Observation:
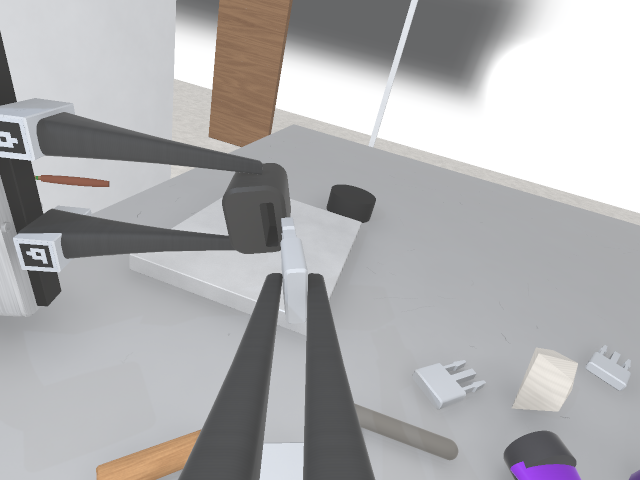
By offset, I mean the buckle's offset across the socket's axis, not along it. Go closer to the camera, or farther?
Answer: Closer.

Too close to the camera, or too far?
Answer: Too far.

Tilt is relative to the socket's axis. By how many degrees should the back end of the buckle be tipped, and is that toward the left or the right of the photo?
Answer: 6°, toward the left.

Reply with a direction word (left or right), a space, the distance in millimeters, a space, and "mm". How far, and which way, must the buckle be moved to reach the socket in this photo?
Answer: left 9 mm

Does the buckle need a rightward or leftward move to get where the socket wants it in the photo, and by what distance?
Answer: Leftward, 9 mm

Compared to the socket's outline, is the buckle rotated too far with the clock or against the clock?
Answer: with

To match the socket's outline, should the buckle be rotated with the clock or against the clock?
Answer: against

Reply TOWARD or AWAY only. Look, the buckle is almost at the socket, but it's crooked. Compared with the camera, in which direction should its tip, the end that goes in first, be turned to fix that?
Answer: AWAY

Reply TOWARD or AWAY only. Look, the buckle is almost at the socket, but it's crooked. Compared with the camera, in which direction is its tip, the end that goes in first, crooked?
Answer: TOWARD

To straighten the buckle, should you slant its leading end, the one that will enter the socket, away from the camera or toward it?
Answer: away
